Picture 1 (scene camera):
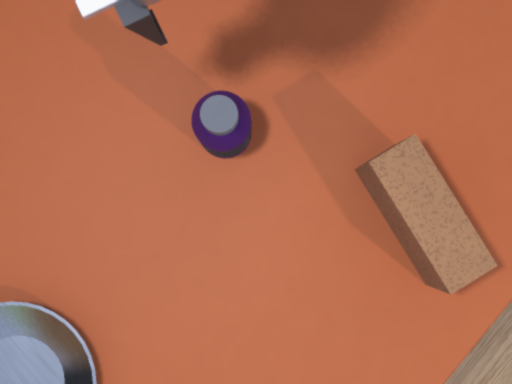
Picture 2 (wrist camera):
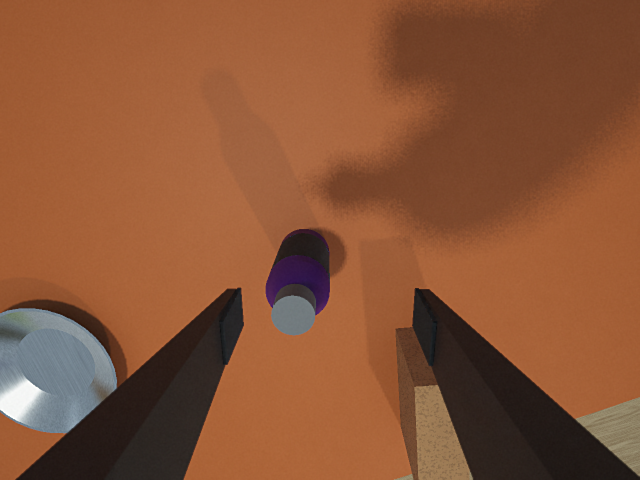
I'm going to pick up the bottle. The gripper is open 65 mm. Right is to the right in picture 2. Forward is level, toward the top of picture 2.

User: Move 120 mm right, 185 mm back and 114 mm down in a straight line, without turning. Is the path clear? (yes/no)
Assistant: yes
